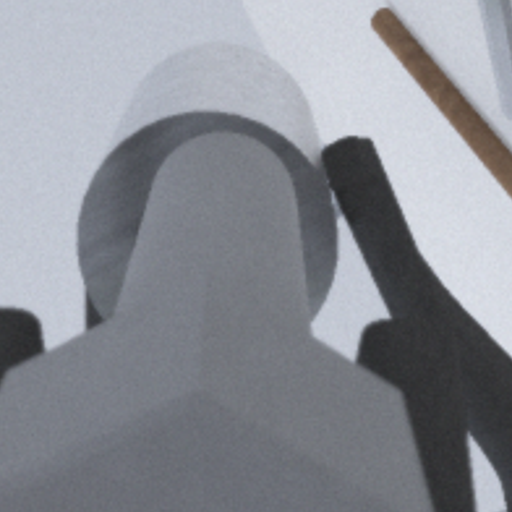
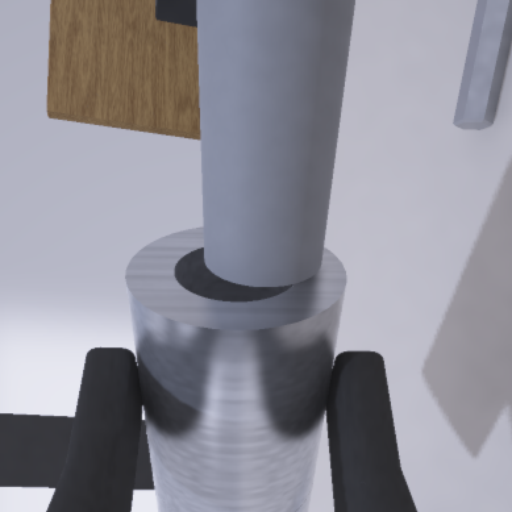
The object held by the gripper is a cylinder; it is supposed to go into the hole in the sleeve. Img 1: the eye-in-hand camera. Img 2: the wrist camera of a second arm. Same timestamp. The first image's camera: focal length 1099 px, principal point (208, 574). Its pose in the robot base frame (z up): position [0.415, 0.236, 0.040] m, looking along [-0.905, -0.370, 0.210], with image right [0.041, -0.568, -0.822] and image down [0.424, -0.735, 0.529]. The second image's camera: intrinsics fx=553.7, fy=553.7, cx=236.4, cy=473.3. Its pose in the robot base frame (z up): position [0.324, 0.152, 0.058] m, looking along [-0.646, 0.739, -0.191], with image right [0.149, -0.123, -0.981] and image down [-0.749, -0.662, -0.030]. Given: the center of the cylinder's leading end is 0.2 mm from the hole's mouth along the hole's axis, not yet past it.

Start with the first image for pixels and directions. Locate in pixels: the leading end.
(222, 209)
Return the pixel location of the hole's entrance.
(207, 250)
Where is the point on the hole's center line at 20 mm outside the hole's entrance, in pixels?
(199, 321)
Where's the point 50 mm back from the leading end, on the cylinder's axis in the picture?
(203, 432)
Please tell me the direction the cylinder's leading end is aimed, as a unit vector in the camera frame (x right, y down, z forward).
[0.03, -0.55, 0.83]
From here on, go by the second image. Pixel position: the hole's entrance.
(236, 270)
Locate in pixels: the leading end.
(262, 258)
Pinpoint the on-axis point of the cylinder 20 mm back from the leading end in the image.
(272, 62)
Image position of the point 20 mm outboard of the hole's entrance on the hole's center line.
(238, 70)
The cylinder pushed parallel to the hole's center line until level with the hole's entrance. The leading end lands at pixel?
(262, 259)
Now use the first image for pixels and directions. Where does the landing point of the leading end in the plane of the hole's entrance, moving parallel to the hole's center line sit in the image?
(222, 209)
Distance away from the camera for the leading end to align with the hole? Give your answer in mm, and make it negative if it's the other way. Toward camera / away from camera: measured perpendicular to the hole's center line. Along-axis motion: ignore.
4.3
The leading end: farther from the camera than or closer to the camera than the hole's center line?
closer
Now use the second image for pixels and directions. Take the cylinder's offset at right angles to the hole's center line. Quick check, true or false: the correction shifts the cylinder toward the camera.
True
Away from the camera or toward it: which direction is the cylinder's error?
Away from the camera.
